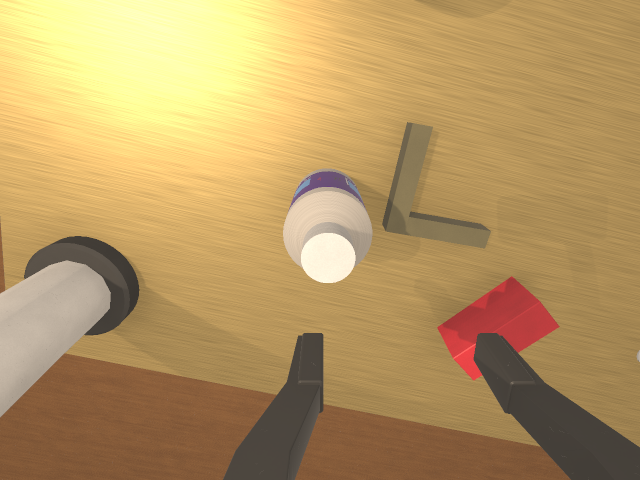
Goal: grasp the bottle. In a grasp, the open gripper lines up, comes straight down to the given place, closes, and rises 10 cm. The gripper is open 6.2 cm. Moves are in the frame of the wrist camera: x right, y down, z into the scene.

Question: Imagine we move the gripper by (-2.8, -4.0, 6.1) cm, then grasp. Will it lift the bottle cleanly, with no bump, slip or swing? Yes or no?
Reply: Yes

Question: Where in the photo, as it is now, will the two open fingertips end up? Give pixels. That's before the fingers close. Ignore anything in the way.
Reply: (273, 246) and (380, 245)

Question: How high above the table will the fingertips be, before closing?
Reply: 9.7 cm

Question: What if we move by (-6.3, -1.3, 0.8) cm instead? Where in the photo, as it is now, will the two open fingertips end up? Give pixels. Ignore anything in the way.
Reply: (179, 310) and (322, 310)

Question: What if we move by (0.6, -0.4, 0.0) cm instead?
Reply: (337, 335) and (489, 336)
